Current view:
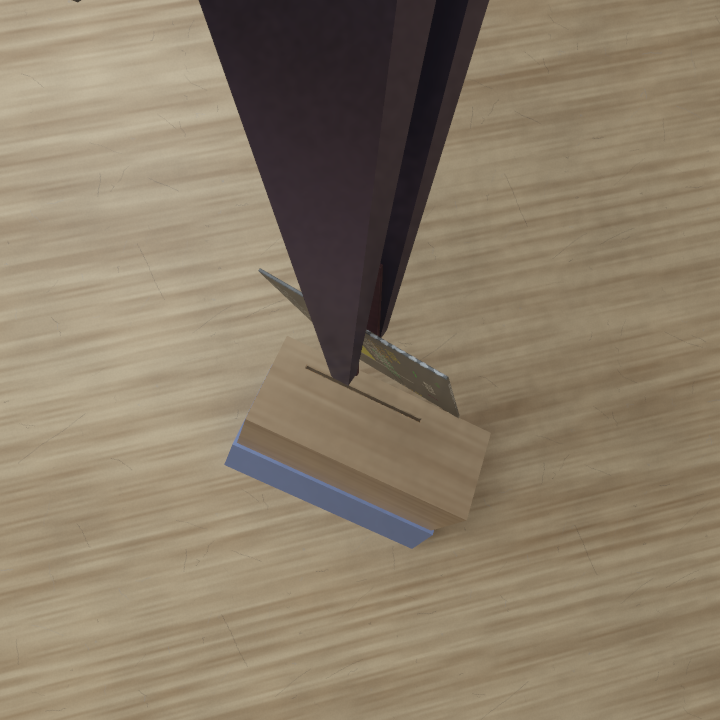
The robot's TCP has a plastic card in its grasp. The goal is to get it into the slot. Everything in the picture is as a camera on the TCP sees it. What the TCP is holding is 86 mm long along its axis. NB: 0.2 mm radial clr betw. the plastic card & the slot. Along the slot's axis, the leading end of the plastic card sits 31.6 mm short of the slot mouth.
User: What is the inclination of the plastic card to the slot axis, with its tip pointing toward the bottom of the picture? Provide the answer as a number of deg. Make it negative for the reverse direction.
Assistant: -11
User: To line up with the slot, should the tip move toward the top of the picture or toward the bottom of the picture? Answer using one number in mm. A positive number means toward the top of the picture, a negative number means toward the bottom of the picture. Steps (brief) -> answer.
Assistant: Tip at (396, 380), slot at (364, 393)
Gap along the axis ≈ 31.6 mm
Pushed straight in, it lands at (372, 405)
Its miss has a component of 10.9 px toward the bottom of the picture
Scale that way ≈ 2.22 px/mm
Offset = 10.9 / 2.22 = 4.9 mm
Answer: 4.9
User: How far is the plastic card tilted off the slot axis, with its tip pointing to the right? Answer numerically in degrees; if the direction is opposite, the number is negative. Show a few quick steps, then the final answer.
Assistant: Tip at (396, 380)
50 mm back along its center line: (374, 352)
If it were straight, that would be at (451, 324)
The difference has a component of 71.6 px to the left
At about 3.17 px/mm, that's 71.6 / 3.17 = 22.6 mm
Its rear end leans asin(22.6 / 50) = 27° that way, so its tip points to the right
Answer: 27
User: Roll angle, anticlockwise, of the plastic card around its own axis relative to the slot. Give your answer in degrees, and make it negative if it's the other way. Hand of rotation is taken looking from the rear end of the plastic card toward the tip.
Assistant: -11
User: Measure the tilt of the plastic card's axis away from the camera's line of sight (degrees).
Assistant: 12°
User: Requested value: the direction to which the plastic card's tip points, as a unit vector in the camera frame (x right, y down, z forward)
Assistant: [0.19, 0.20, 0.96]
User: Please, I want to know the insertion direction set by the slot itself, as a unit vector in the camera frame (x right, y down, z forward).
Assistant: [-0.28, 0.37, 0.89]
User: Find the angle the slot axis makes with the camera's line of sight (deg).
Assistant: 25°
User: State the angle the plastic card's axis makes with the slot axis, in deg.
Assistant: 29°
